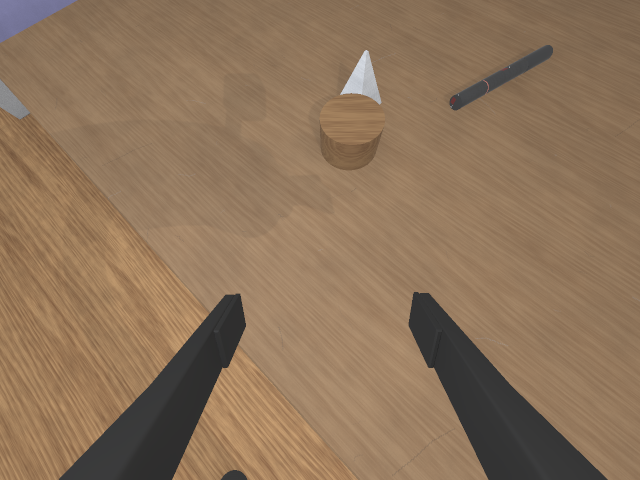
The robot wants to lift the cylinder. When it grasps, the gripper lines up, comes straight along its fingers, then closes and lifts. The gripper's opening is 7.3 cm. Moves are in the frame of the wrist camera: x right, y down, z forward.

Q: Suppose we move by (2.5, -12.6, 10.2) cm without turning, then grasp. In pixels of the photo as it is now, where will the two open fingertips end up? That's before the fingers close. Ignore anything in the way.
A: (310, 132) and (392, 130)

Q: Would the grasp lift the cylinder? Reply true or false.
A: false

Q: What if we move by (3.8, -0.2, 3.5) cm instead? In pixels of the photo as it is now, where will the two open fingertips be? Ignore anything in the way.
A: (326, 288) and (451, 287)

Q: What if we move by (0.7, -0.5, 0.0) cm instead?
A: (259, 299) and (426, 298)
